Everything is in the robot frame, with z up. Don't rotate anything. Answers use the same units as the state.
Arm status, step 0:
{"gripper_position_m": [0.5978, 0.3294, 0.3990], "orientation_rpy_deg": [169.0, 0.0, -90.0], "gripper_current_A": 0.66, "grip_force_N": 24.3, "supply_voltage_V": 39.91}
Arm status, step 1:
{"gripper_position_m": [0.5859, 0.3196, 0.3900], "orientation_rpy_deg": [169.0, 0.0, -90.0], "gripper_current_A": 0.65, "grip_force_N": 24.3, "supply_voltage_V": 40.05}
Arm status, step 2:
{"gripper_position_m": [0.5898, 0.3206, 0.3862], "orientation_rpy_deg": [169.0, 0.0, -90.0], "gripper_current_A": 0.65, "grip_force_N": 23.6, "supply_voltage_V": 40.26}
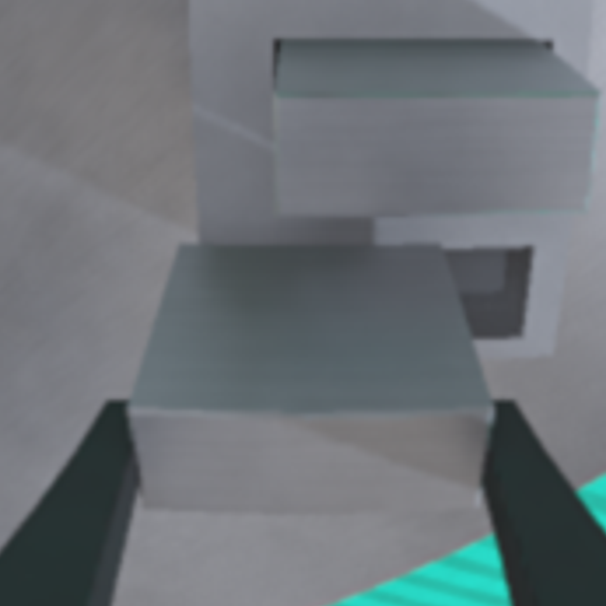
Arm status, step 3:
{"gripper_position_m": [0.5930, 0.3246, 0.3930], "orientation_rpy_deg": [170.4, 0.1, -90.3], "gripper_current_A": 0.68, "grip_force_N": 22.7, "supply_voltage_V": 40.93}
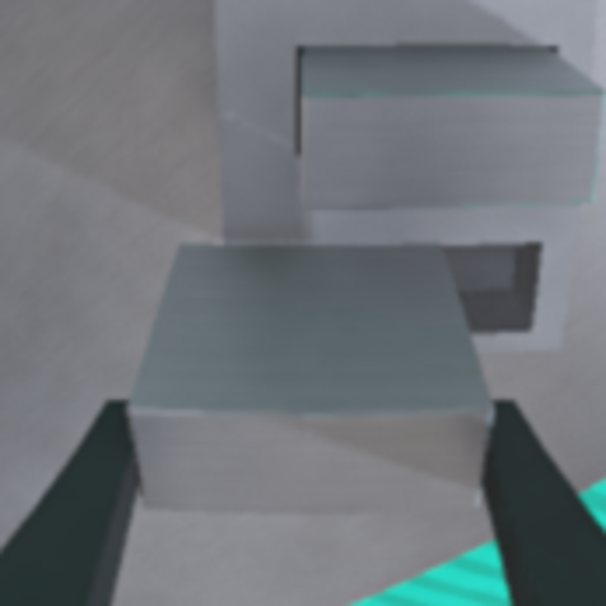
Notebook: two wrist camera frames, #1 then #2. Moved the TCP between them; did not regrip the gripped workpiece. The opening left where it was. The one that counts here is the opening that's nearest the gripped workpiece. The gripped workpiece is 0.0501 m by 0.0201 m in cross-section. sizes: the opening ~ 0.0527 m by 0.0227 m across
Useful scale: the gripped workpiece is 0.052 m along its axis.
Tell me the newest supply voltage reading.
40.93 V
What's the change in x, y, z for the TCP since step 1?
[0.0071, 0.0050, 0.0030]
